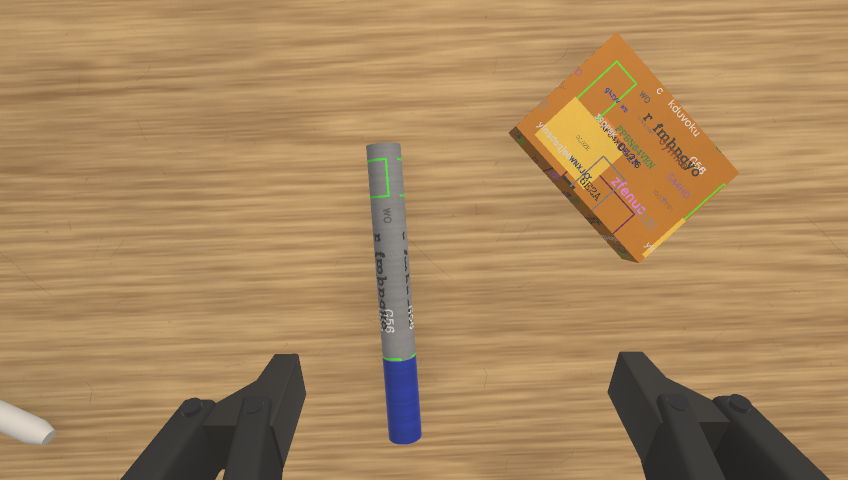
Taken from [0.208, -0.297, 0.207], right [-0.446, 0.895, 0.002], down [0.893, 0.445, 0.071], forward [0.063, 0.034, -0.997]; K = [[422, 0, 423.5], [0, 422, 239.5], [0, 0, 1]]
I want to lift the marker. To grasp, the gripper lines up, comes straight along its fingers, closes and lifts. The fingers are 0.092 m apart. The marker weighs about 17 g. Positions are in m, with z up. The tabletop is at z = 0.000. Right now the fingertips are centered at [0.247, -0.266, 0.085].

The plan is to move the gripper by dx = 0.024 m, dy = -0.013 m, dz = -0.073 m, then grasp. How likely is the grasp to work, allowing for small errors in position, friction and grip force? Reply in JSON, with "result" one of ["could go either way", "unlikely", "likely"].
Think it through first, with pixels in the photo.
Open fingertips: [300, 346] and [495, 345]
Their height above the table: 0.011 m
Way in: clear.
The fingers overlap it by 0.009 m from their tips.
Width at the pads: 0.015 m
Once gripped, the pads press on it about 5° from head-on.
Weight: about 17 g
Center of mass: [394, 294]
The pads can hold that.
Answer: {"result": "likely"}
